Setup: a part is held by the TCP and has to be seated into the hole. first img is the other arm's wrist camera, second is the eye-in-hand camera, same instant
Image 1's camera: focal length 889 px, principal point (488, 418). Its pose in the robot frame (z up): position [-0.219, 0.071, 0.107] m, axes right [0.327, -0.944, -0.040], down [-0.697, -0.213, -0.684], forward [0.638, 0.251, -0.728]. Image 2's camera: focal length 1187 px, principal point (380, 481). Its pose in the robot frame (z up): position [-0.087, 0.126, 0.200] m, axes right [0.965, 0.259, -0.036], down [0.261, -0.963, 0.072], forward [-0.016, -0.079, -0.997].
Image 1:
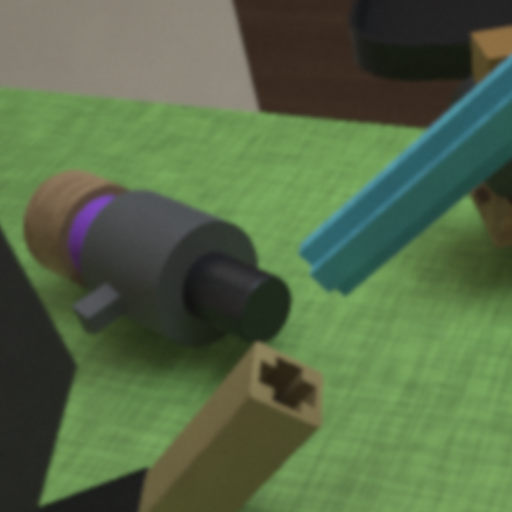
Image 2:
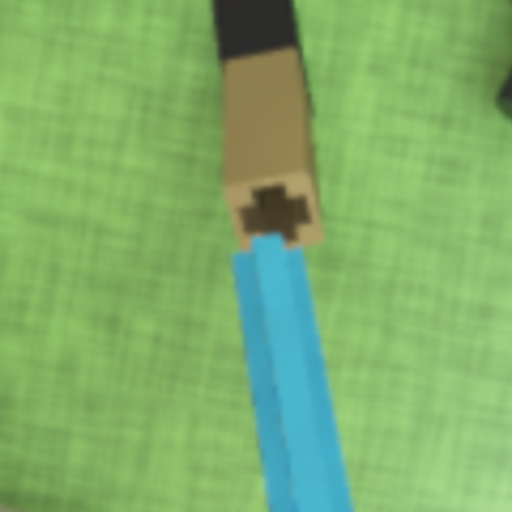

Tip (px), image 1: (323, 270)
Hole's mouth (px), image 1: (288, 384)
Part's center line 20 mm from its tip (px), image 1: (410, 194)
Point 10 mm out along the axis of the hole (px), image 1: (317, 351)
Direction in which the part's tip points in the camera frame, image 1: [-0.76, 0.54, 0.37]
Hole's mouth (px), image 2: (275, 215)
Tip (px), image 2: (267, 261)
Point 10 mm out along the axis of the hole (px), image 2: (277, 249)
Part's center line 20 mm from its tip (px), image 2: (284, 359)
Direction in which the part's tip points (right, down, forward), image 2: [-0.17, -0.81, 0.55]
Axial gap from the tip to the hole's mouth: 25.8 mm
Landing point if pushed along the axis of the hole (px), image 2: (263, 170)
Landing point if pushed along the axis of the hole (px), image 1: (244, 363)
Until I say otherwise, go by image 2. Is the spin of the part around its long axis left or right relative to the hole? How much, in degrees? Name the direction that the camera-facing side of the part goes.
11.3° right
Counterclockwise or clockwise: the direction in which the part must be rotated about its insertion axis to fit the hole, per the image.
counterclockwise
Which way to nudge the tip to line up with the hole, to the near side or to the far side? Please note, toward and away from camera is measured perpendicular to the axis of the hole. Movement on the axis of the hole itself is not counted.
Far side
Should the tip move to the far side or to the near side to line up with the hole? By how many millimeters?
9.0 mm to the far side
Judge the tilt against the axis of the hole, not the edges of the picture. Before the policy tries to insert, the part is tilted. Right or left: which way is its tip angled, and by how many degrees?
Left, 4.9 degrees
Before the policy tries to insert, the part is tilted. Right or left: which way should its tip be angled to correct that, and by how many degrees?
Right, 4.9 degrees
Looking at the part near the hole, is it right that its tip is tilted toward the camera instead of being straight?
Yes
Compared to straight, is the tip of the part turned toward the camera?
Yes
